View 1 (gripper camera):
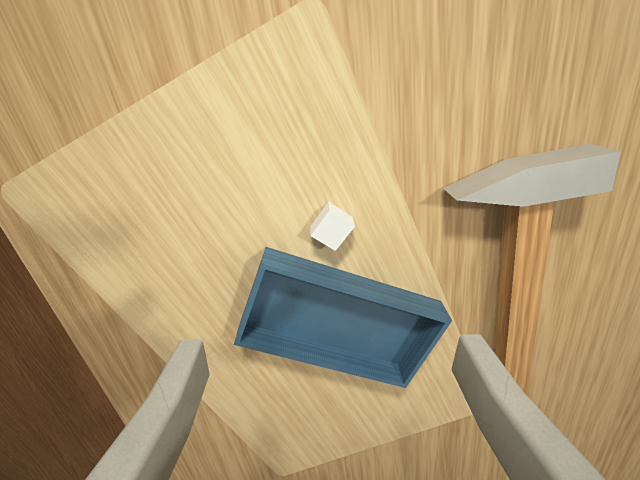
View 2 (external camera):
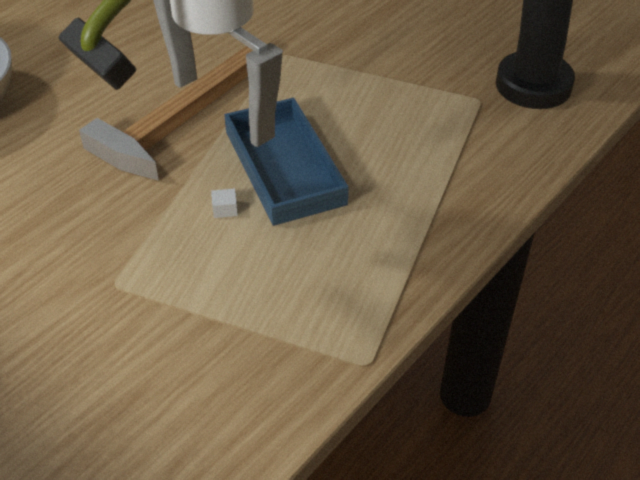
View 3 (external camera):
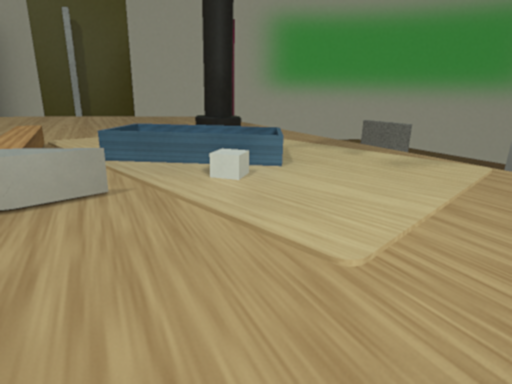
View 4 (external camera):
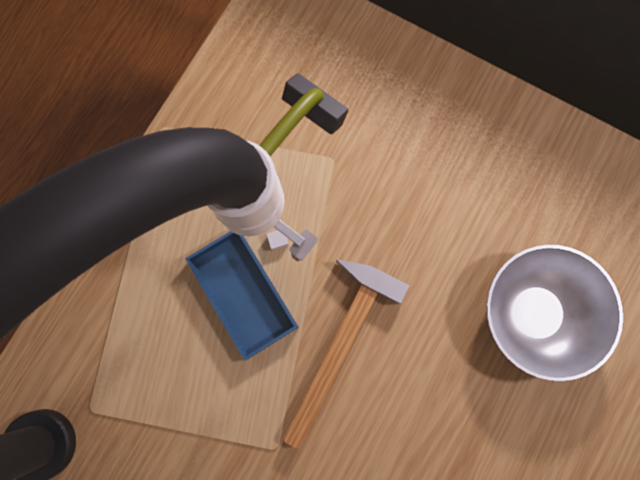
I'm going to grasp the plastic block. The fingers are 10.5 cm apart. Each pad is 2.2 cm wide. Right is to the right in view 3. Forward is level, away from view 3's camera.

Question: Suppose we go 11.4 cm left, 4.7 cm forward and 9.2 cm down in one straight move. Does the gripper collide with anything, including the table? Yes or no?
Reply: No
